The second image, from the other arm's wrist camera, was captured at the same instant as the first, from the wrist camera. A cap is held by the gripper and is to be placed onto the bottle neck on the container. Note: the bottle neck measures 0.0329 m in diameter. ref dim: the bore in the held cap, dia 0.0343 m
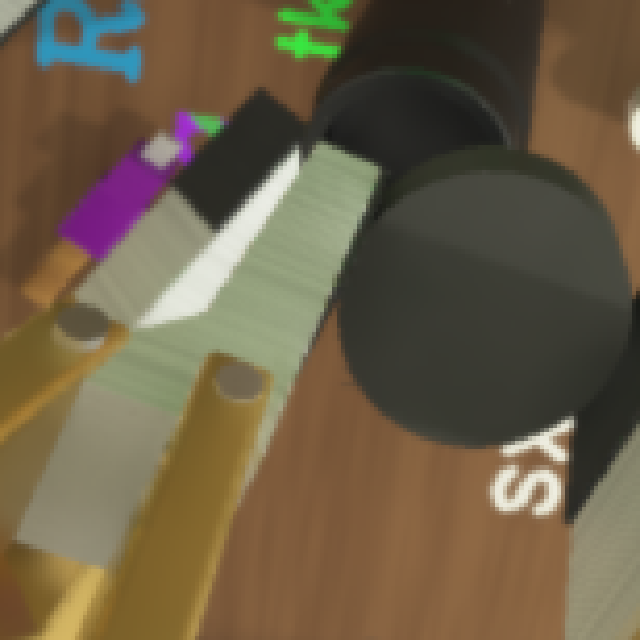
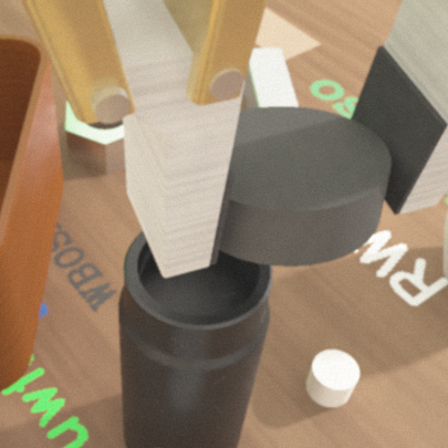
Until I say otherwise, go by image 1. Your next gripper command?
Swing the cap's back end 2° to the left and 11° further from the camera, pivoting on its leading end. Shift the cap 15 mm to the left and 6 mm nearer to the camera. Then slide it straight on.
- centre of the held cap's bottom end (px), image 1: [488, 275]
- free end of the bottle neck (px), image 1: [407, 168]
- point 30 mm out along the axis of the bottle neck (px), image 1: [370, 274]
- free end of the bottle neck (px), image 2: [198, 265]
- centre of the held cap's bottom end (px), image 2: [281, 206]
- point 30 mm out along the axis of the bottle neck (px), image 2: [209, 162]
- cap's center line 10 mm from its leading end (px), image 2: [285, 164]
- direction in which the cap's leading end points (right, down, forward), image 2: [0.05, 0.77, 0.64]
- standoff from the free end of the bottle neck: 15 mm
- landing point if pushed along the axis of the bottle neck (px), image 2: [270, 255]
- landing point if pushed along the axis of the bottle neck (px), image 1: [497, 222]
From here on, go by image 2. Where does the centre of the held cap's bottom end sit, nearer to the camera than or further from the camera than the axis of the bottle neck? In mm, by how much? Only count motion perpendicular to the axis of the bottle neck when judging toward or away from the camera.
further, 6 mm
